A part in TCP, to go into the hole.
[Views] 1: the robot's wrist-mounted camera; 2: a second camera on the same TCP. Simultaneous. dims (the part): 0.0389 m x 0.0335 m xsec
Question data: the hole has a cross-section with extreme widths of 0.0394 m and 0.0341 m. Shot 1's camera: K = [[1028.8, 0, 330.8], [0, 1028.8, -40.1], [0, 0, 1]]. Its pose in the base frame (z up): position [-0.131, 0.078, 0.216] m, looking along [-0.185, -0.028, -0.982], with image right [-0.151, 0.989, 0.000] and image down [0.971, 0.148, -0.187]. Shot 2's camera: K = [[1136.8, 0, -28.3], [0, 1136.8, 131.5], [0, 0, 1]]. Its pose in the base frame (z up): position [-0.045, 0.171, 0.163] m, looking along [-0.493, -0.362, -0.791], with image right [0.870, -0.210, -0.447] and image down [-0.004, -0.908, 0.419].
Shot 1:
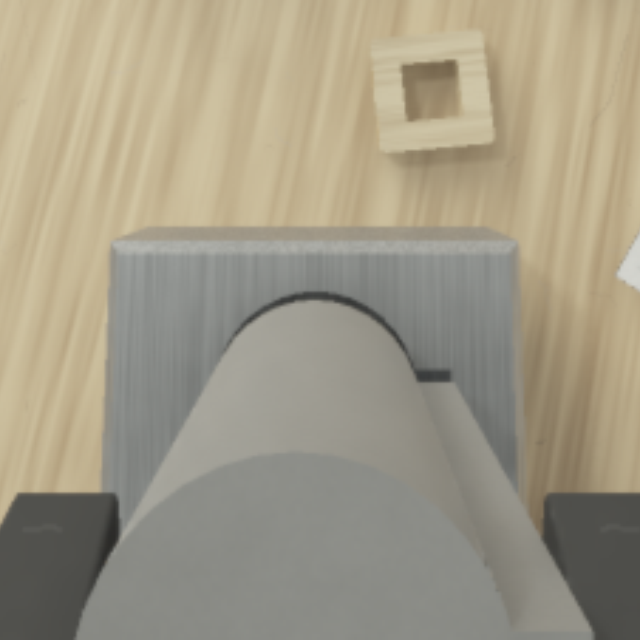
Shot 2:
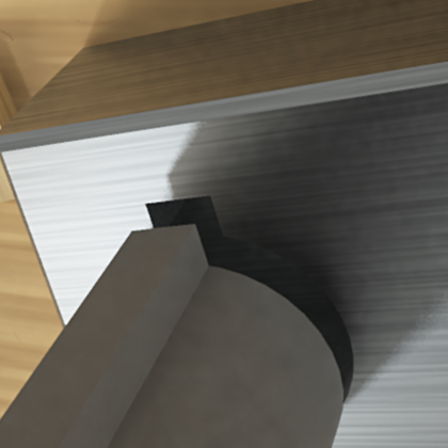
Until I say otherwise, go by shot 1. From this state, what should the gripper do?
It's lined up and straight, so push it straight in.
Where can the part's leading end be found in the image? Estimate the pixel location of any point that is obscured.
[314, 411]
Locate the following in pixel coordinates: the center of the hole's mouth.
[315, 399]
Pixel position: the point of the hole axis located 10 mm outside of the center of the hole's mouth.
[314, 414]
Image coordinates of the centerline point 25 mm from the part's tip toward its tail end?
[311, 456]
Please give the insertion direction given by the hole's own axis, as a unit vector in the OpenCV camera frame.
[0.00, 0.19, 0.98]
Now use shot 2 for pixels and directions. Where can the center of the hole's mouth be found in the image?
[224, 343]
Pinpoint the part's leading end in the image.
[211, 374]
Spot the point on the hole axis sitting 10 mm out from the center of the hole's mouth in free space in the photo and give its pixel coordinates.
[203, 387]
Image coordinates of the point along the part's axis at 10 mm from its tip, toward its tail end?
[189, 421]
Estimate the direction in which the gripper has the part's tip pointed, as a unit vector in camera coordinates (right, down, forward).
[0.45, -0.42, 0.79]
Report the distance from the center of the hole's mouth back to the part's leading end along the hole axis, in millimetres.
6.9
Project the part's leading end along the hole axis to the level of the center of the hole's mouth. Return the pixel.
[226, 344]
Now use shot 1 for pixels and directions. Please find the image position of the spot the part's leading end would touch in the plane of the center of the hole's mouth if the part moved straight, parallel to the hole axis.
[314, 401]
